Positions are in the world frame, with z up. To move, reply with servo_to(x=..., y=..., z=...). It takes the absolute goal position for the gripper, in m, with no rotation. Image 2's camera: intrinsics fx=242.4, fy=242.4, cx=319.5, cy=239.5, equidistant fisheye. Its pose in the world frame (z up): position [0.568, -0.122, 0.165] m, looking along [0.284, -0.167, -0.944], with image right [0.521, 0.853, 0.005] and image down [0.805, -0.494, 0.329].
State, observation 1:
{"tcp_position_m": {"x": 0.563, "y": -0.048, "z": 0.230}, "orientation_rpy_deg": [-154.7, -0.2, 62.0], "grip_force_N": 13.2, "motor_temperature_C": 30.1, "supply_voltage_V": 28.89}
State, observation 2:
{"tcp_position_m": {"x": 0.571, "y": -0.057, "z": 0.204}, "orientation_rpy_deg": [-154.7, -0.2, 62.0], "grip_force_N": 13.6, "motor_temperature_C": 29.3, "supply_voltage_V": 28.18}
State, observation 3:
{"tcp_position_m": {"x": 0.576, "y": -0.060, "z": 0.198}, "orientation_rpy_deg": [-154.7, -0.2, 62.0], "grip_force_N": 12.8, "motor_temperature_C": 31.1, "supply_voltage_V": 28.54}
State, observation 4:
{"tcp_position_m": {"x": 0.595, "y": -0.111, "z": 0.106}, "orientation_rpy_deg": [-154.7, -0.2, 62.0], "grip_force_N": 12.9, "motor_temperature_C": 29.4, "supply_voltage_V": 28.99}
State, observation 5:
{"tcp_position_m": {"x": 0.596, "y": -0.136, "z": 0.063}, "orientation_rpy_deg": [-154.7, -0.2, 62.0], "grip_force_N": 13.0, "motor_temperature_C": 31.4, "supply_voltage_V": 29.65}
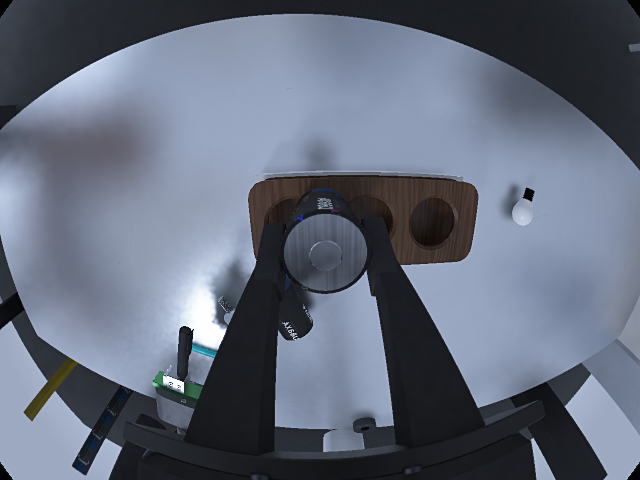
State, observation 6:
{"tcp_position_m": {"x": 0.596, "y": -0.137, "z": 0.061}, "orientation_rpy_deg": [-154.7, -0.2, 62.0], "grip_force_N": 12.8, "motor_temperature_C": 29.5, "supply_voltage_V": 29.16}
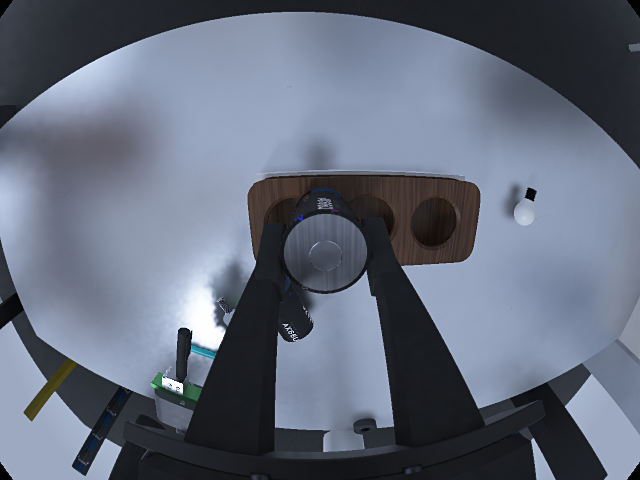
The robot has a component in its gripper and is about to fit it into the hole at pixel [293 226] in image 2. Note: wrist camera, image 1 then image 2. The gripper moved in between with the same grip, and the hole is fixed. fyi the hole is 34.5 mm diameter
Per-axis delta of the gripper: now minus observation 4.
{"x": 0.001, "y": -0.026, "z": -0.045}
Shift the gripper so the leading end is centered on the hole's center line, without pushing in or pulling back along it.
servo_to(x=0.593, y=-0.156, z=0.061)
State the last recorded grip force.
12.8 N
